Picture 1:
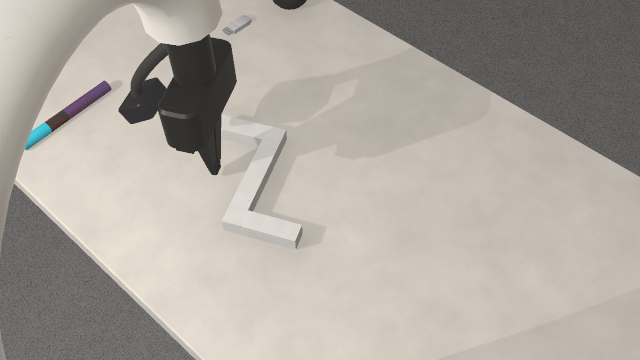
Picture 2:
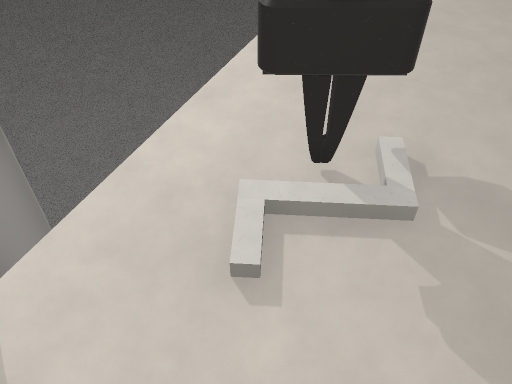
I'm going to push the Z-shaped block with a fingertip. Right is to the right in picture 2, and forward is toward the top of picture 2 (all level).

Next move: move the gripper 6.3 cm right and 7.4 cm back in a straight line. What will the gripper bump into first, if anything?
The Z-shaped block
